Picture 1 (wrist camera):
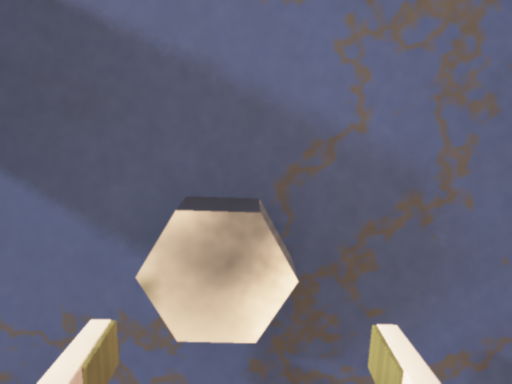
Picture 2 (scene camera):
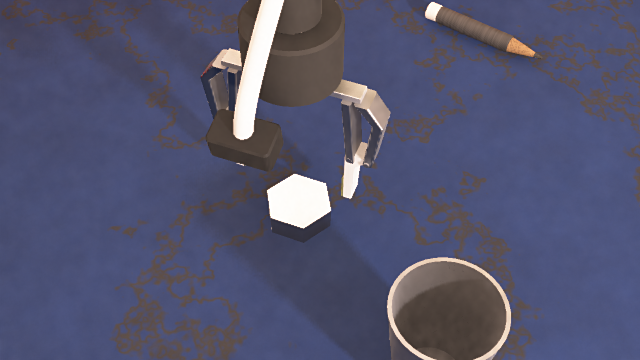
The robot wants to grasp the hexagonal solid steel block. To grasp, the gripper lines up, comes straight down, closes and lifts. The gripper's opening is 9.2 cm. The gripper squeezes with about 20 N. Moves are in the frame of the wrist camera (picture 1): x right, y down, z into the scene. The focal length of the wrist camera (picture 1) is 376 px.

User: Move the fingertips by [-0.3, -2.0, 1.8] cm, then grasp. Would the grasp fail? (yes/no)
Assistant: no
